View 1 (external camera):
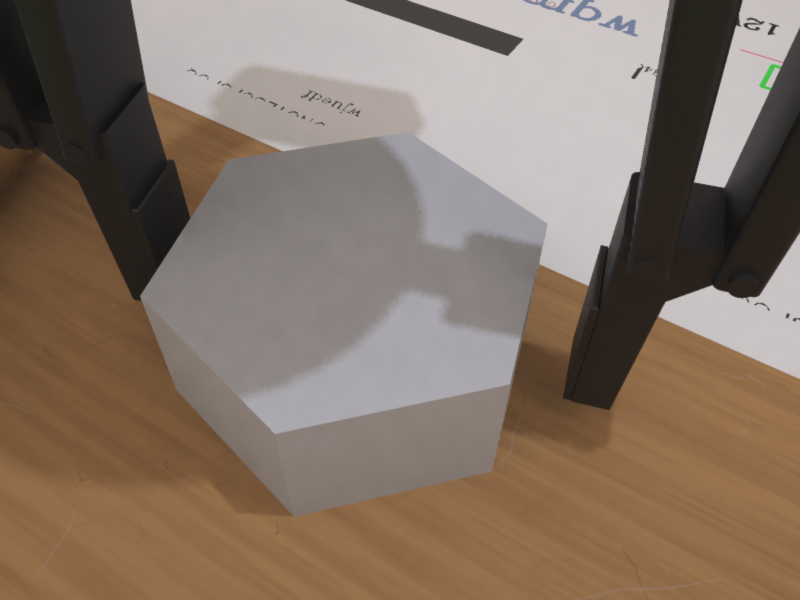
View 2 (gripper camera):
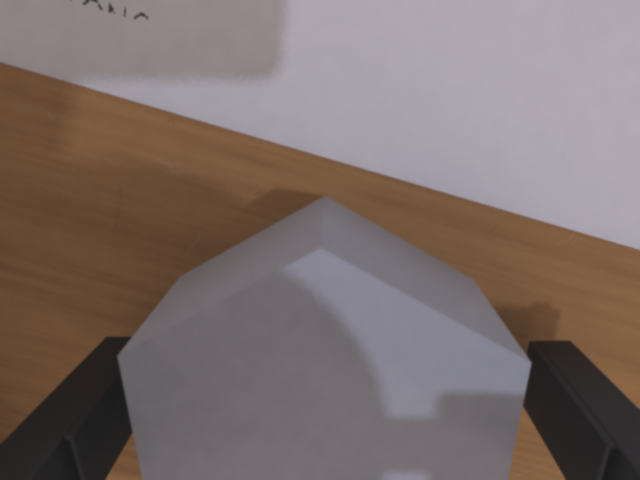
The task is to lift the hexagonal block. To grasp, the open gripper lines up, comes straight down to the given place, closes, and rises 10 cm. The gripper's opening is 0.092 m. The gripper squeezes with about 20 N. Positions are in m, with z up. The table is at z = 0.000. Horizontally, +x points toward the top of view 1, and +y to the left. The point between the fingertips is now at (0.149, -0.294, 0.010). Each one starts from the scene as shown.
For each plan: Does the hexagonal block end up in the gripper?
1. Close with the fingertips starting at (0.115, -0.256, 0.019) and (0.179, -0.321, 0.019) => Yes.
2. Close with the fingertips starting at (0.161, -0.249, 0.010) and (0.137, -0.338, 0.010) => Yes.
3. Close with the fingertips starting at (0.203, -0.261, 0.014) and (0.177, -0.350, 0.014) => No.
